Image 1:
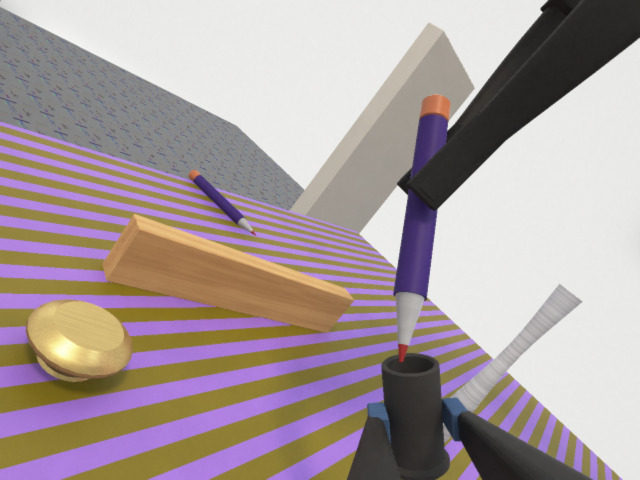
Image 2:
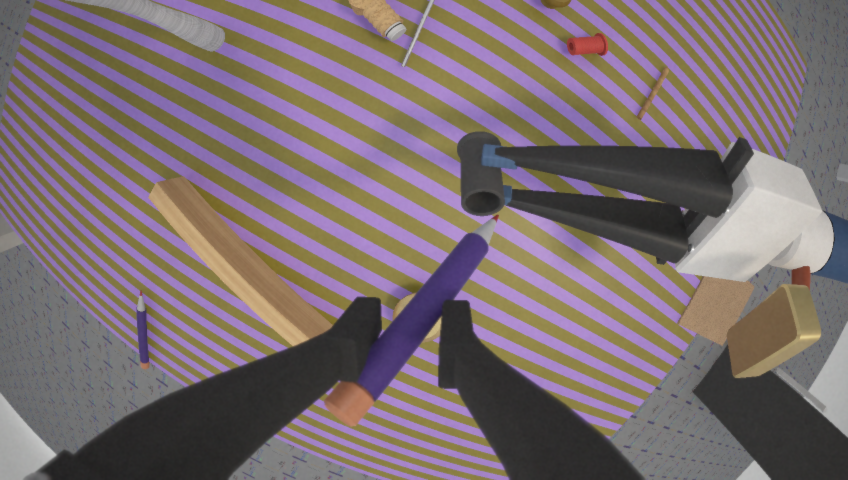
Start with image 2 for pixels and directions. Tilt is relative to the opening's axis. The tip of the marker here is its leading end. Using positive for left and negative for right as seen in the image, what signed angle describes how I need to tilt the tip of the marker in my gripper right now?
26°

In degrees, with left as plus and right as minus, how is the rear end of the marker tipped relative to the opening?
+26°

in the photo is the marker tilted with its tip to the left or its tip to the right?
right

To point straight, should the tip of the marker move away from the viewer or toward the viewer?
toward

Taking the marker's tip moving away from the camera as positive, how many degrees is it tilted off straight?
21°

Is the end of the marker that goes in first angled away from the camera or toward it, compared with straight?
away

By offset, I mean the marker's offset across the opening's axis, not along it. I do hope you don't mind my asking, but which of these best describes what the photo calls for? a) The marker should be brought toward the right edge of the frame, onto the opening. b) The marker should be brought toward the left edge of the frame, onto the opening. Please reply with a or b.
b

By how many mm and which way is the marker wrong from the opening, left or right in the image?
6.0 mm right

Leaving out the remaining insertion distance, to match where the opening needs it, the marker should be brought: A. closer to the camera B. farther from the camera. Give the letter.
A
